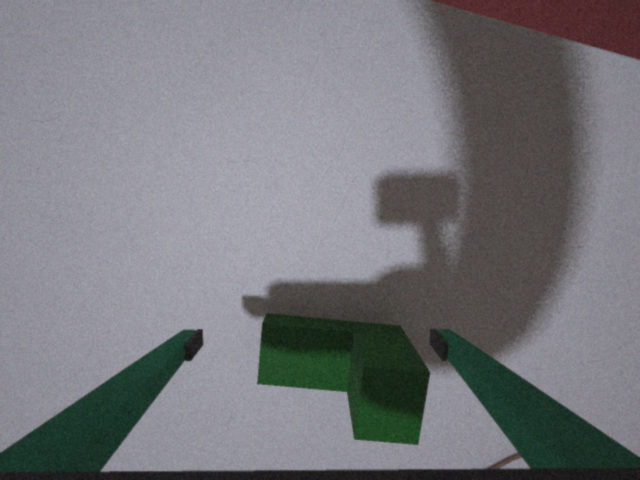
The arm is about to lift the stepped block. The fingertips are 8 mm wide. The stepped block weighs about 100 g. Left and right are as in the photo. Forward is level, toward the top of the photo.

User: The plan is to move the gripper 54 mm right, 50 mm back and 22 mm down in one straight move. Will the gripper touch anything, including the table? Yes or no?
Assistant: No

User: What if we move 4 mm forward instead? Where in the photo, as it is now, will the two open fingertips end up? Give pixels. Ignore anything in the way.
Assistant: (203, 327) and (429, 327)

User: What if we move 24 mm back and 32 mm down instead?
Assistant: (225, 350) and (407, 349)

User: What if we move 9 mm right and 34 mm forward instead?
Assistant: (219, 265) and (453, 265)
